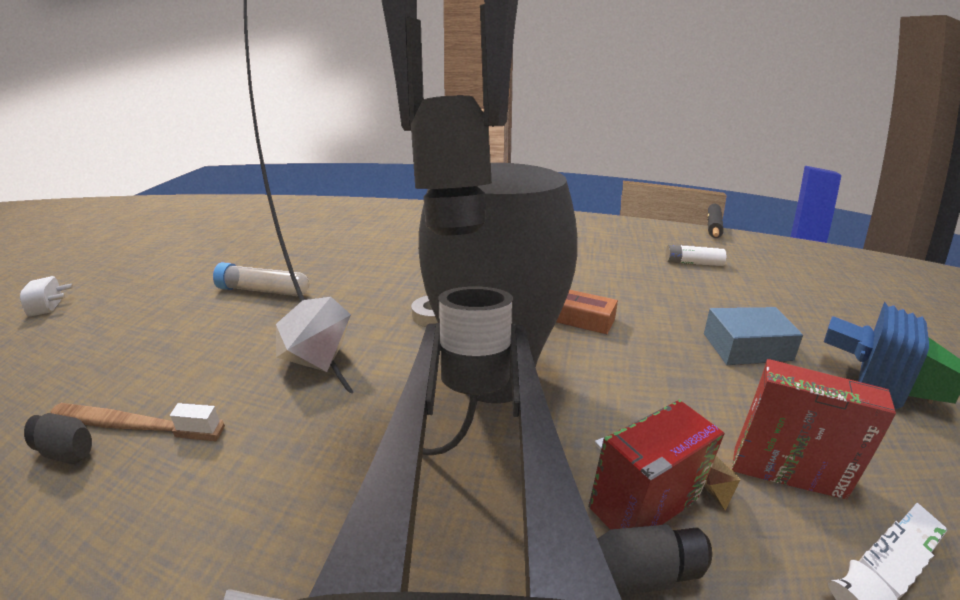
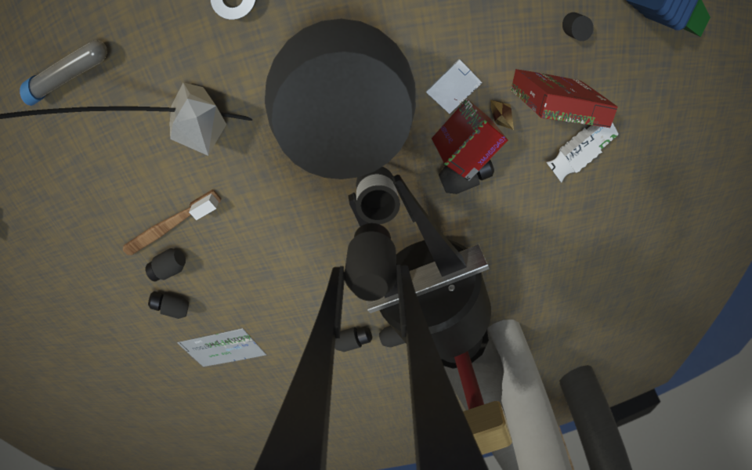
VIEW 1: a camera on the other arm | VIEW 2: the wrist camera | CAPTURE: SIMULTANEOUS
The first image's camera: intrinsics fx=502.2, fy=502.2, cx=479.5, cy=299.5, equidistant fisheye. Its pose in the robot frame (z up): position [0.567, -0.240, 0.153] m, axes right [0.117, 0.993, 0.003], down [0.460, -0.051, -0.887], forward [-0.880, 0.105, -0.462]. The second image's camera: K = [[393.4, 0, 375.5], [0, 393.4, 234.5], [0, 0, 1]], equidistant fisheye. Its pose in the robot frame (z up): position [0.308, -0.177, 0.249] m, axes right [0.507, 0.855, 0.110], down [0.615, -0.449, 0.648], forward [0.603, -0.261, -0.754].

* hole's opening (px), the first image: (475, 297)
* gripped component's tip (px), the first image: (456, 231)
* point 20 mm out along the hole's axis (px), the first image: (476, 235)
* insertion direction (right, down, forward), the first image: [-0.01, 0.95, 0.32]
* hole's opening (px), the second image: (378, 205)
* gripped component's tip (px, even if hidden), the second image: (372, 235)
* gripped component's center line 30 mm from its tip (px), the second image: (370, 273)
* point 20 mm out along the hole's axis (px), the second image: (380, 224)
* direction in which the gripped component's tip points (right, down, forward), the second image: [0.02, -0.54, 0.84]
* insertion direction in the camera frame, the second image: [-0.05, -0.53, 0.84]
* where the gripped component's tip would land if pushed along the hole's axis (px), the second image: (370, 214)
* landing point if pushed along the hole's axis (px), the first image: (456, 300)
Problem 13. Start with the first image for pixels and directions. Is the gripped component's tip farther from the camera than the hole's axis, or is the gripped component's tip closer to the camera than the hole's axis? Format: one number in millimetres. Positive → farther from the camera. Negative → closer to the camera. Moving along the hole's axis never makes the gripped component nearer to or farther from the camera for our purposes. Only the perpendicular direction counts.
-3
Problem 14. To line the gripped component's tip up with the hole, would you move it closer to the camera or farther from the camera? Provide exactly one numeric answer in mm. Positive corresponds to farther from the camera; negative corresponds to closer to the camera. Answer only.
3
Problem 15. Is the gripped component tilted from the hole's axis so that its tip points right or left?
right
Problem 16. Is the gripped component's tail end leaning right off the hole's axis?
no
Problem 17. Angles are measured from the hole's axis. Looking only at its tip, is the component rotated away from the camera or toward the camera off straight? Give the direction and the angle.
Toward the camera, 2°
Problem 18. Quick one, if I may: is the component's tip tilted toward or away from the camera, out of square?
Toward
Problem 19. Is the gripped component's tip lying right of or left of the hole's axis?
left
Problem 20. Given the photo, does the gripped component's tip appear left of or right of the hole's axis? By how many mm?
left, 6 mm
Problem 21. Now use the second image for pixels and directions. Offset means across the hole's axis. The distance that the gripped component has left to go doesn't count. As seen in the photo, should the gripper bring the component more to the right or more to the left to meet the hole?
It should bring it more to the right.
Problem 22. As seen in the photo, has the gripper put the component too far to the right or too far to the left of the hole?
It has put it too far to the left.
